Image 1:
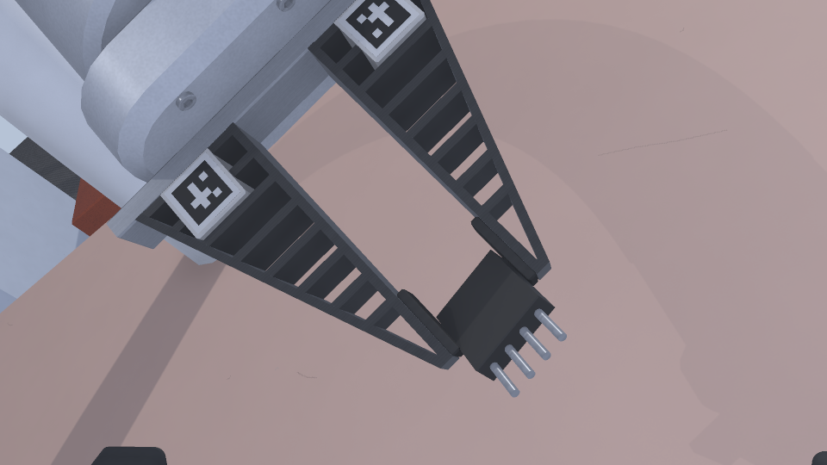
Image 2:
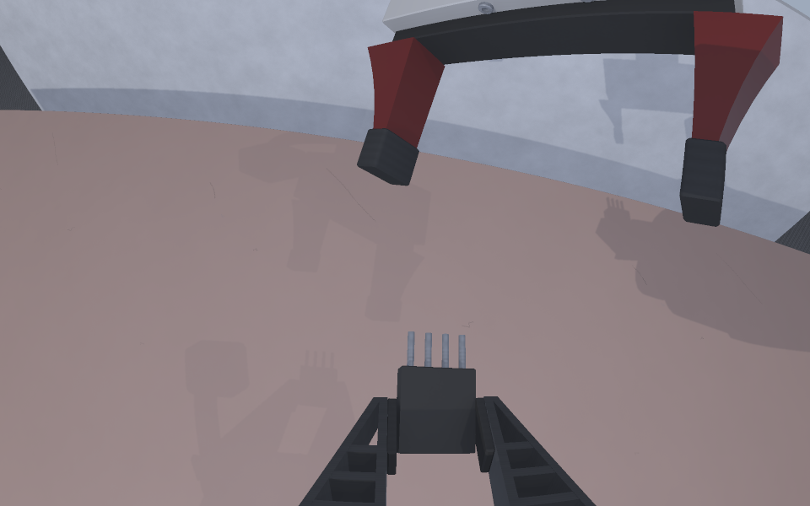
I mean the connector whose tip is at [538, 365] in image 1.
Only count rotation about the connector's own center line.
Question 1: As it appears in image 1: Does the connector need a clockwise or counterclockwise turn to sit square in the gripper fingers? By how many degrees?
9 degrees clockwise
